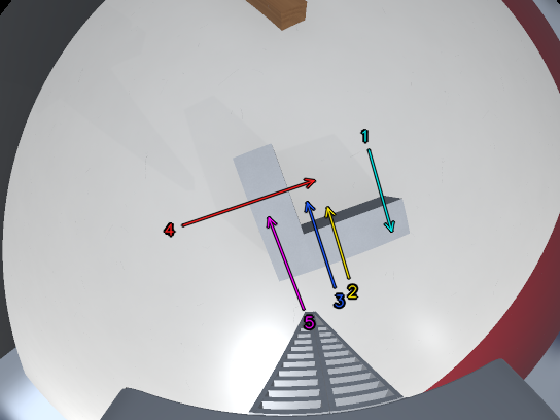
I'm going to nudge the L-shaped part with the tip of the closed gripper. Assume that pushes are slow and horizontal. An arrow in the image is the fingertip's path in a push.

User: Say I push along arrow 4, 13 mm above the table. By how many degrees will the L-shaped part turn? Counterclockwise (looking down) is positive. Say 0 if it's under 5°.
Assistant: -35

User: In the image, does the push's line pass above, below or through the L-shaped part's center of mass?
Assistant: Above it

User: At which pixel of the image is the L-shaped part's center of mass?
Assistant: [312, 219]

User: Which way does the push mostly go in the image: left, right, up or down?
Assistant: right
